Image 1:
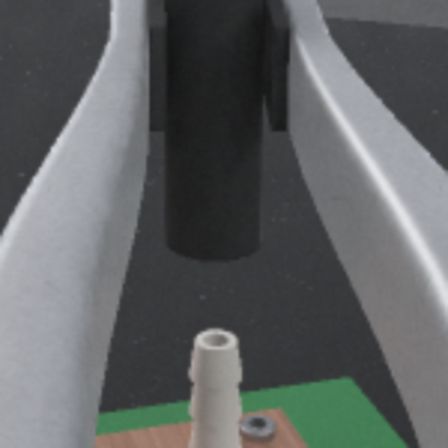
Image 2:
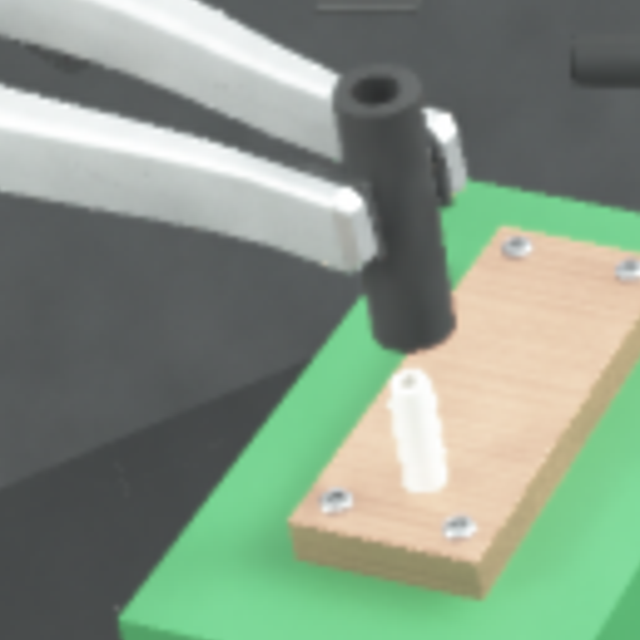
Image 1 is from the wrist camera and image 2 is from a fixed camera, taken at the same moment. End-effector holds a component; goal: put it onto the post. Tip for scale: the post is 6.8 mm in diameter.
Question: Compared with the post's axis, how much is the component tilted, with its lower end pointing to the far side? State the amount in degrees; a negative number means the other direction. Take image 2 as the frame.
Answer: 0
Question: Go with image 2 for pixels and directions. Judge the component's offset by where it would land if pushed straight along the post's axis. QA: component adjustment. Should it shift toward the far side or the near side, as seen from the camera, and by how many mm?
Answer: Far side, 2 mm
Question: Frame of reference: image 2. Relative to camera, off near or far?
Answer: Near
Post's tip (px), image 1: [216, 339]
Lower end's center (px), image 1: [213, 242]
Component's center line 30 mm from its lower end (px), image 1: [213, 14]
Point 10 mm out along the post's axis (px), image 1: [216, 265]
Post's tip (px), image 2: [409, 382]
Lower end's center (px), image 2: [414, 328]
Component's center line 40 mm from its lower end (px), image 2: [380, 116]
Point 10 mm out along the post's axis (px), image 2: [400, 332]
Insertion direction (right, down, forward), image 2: [-0.02, 0.77, 0.64]
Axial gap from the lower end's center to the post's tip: 12 mm
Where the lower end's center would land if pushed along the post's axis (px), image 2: [424, 387]
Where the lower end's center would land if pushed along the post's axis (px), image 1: [212, 329]
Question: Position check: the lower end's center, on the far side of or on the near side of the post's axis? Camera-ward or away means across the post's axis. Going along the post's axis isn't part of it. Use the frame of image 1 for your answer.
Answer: Far side
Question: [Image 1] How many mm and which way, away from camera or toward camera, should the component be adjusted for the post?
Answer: 3 mm toward the camera.
